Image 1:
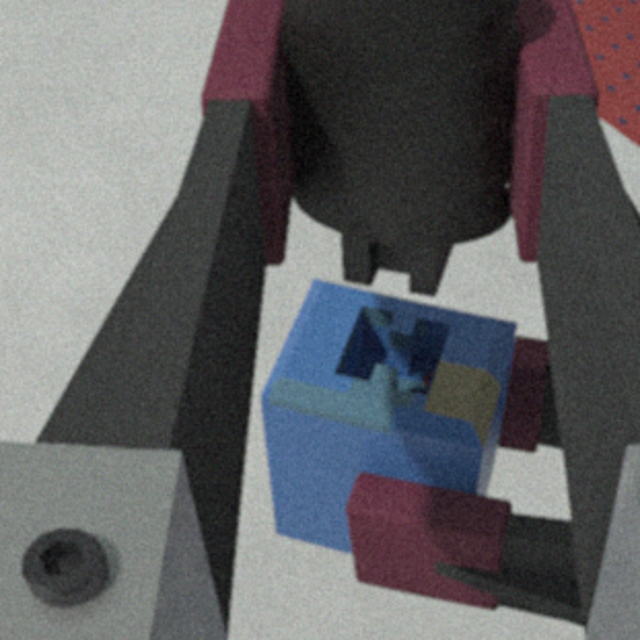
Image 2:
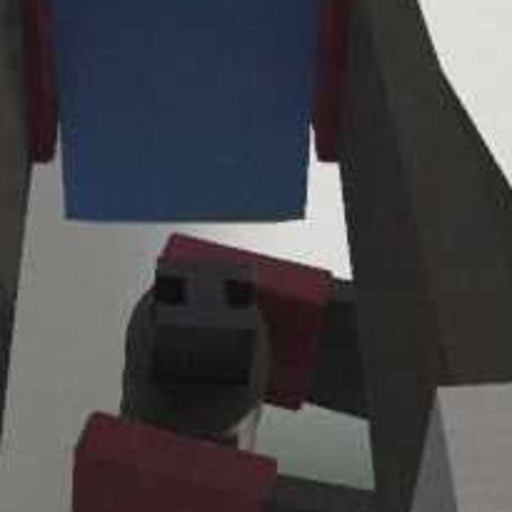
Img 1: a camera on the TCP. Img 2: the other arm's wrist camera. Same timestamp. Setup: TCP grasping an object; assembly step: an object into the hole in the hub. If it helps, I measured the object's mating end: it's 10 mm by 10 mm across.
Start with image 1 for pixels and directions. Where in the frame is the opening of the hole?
(393,349)

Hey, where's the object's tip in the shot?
(401,261)

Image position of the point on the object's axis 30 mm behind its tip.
(398,12)

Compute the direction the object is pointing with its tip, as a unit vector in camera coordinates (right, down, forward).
[0.01, 0.87, 0.50]

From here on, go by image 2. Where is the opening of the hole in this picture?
(186,146)

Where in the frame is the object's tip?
(205,292)

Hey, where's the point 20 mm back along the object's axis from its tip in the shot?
(188,415)

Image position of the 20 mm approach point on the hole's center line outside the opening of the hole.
(186,303)

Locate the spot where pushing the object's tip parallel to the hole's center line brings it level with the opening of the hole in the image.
(207,152)

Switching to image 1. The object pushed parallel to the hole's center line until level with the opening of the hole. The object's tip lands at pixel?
(397,363)

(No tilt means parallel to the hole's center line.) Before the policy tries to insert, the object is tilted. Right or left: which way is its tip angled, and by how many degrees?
Right, 2 degrees

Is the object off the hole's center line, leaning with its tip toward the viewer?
yes

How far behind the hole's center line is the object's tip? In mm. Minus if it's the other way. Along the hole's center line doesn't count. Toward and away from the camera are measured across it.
-2.2

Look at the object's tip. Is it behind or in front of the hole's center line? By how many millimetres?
in front, 2.2 mm

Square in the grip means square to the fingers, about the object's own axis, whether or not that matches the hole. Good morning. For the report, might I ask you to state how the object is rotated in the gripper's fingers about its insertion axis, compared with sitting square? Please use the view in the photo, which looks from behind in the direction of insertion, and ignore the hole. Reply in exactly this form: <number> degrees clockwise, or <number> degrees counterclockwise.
15 degrees clockwise

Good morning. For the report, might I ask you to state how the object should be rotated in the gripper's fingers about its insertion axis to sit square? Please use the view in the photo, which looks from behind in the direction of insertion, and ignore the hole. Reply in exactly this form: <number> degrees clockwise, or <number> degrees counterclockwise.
15 degrees counterclockwise

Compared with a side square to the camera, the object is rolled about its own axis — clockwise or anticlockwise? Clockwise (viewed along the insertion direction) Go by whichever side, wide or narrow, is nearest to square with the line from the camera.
clockwise
